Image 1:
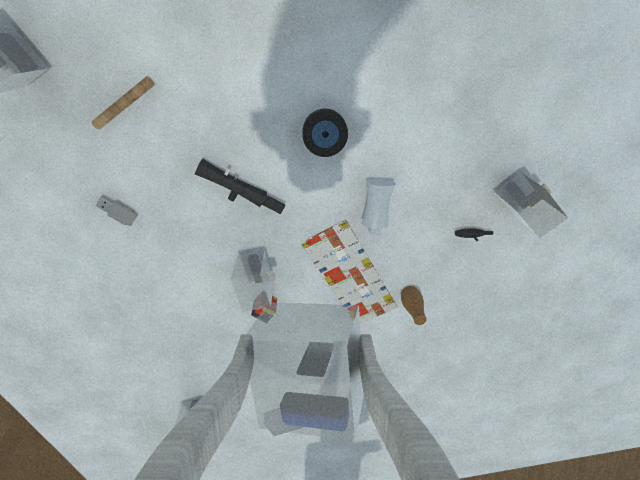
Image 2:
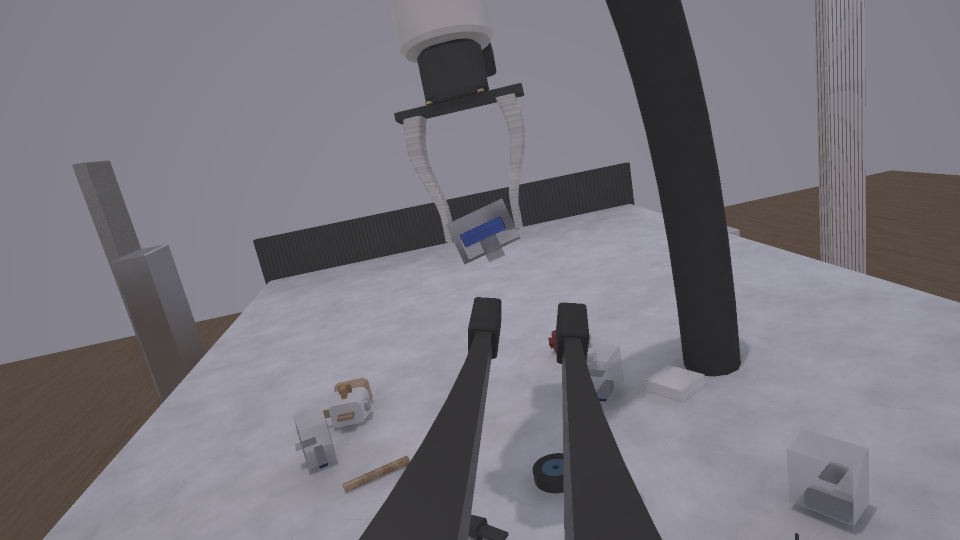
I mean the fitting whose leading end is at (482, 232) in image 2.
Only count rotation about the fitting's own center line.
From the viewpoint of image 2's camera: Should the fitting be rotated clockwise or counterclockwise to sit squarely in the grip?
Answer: clockwise
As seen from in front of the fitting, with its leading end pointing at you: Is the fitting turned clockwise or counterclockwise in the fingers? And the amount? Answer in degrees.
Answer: counterclockwise, 14°
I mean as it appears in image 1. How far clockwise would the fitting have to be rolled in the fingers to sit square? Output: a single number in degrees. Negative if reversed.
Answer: -14
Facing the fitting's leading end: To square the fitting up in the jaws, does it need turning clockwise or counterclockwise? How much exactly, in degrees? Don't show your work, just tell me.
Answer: clockwise, 14°
